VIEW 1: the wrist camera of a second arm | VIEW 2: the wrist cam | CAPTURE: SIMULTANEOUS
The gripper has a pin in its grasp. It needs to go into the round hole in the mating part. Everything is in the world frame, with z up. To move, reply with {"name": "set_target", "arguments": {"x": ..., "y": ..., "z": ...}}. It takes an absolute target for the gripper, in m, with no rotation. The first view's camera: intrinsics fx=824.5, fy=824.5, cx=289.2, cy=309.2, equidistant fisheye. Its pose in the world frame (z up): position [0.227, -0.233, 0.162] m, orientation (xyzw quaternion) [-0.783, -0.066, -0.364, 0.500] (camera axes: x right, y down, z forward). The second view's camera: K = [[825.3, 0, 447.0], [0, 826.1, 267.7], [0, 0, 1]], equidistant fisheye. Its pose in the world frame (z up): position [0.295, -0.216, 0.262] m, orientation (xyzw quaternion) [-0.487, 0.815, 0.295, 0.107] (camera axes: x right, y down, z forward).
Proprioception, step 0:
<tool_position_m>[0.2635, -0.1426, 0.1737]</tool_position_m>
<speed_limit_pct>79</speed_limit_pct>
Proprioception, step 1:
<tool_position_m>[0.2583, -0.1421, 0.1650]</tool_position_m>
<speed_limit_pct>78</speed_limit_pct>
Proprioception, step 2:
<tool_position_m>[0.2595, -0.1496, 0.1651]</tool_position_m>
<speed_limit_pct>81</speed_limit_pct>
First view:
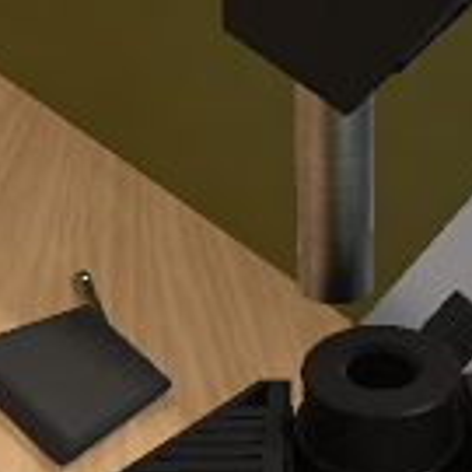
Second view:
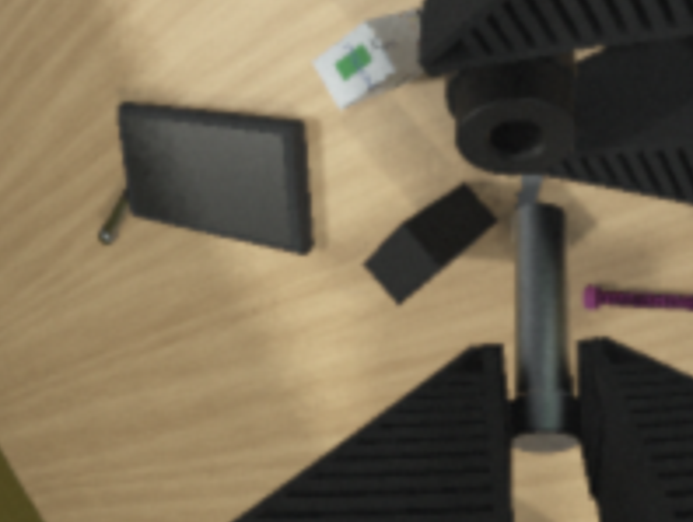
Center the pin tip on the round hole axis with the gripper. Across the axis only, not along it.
{"name": "set_target", "arguments": {"x": 0.2637, "y": -0.1503, "z": 0.1691}}
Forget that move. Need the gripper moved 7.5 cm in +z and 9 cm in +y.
{"name": "set_target", "arguments": {"x": 0.2595, "y": -0.0596, "z": 0.2401}}
